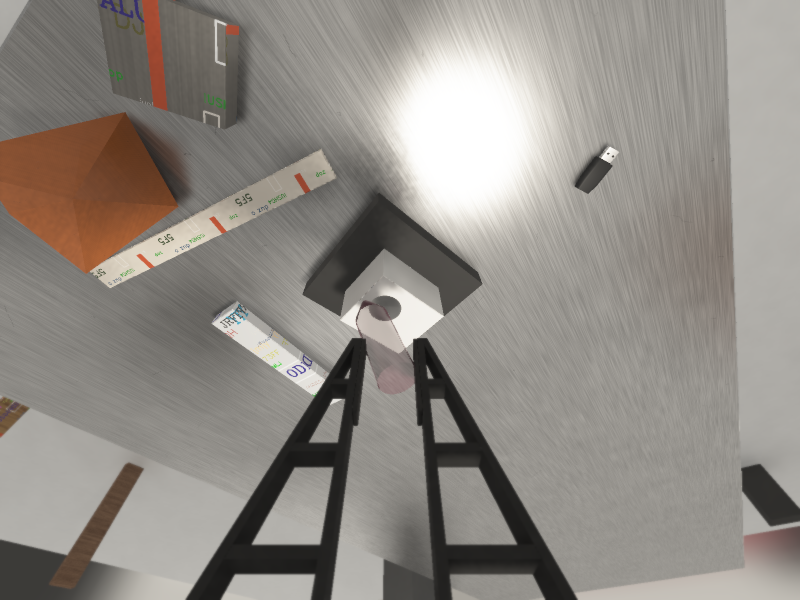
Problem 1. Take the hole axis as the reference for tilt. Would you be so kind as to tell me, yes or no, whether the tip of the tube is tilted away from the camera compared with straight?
Yes

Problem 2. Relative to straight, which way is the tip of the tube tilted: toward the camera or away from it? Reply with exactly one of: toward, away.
away

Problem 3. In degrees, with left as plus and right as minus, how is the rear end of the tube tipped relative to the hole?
-16.0°

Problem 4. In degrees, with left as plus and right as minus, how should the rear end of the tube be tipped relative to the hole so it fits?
+16.0°

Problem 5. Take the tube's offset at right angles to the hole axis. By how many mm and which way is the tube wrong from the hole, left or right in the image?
11.6 mm left

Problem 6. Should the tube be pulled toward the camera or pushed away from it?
pushed
